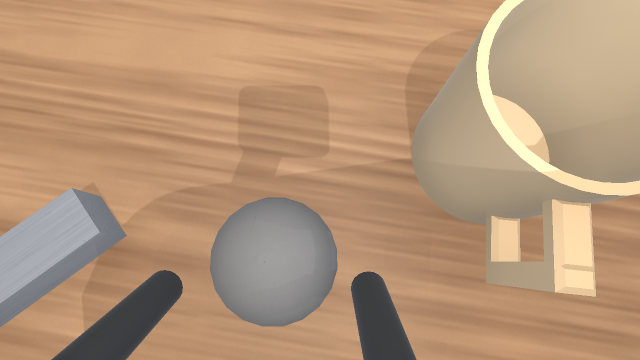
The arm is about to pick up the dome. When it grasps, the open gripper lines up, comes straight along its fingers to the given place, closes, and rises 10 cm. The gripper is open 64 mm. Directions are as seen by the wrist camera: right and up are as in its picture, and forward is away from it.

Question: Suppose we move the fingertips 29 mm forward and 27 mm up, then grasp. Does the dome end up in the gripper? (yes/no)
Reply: no
